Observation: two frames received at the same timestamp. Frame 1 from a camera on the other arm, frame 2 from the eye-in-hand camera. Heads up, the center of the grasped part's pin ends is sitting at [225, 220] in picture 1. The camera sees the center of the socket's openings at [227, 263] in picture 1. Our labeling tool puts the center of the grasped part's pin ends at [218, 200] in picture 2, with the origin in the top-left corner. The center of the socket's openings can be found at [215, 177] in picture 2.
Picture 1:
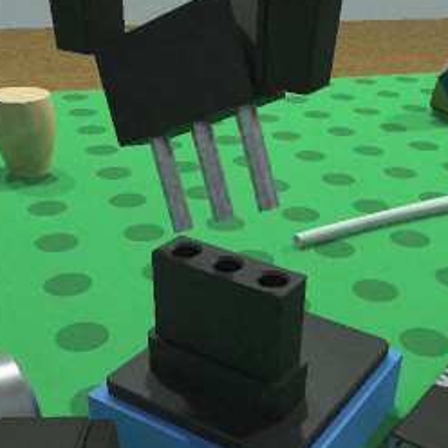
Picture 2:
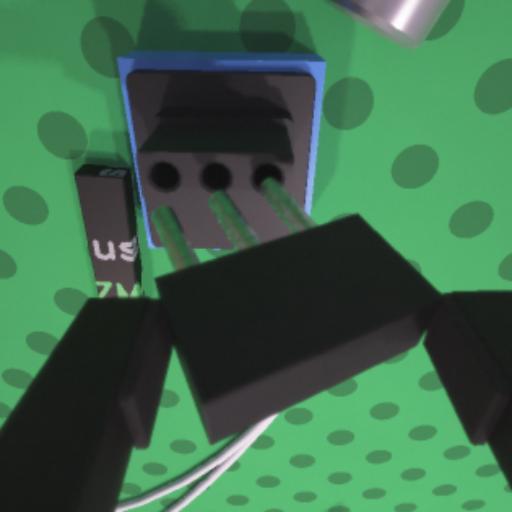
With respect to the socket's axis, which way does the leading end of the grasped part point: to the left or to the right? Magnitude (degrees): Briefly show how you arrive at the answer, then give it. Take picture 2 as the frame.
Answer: Leading end at [218, 200]
30 mm back along its center line: [286, 303]
If it were straight, that would be at [200, 290]
The difference has a component of 89.9 px to the right
At about 6.42 px/mm, that's 89.9 / 6.42 = 14.0 mm
Its back end leans asin(14.0 / 30) = 28° that way, so its leading end points to the left
=> left, 28°
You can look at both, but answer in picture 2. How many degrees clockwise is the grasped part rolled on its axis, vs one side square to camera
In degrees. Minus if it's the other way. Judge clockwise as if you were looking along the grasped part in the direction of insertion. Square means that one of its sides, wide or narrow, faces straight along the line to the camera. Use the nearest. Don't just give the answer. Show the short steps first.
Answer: Across its leading end, its midline runs from [152, 217] to [277, 184]
Square to the camera, that would run from [162, 237] to [274, 163]
So it's rolled about 24° clockwise
=> 24
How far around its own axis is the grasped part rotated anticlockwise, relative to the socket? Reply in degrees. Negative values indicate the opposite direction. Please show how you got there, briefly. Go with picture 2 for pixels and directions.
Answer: Across its leading end, its midline runs from [152, 217] to [277, 184]
Matched to the socket, that would run from [151, 215] to [277, 186]
So it's rolled about 2° anticlockwise
=> 2
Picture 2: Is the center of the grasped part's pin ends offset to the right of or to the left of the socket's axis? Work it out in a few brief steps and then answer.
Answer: Leading end at [218, 200], socket at [215, 177]
Gap along the axis ≈ 9.8 mm
Pushed straight in, it lands at [222, 181]
Its miss has a component of 6.9 px to the right
Scale that way ≈ 4.33 px/mm
Offset = 6.9 / 4.33 = 1.6 mm
=> right
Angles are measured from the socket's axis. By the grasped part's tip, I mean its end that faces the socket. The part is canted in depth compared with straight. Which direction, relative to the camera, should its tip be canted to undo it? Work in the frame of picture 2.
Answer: Away from the camera
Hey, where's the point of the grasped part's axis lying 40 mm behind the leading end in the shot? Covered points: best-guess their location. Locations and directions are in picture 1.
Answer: [177, 35]
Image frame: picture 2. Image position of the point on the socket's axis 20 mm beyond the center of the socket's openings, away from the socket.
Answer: [205, 219]
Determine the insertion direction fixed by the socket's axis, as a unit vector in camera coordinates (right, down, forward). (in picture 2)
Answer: [0.00, -0.55, 0.83]
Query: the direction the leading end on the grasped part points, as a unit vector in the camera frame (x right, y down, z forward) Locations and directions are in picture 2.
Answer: [-0.43, -0.64, 0.64]
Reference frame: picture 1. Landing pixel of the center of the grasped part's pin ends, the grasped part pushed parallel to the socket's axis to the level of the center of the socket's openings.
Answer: [224, 260]
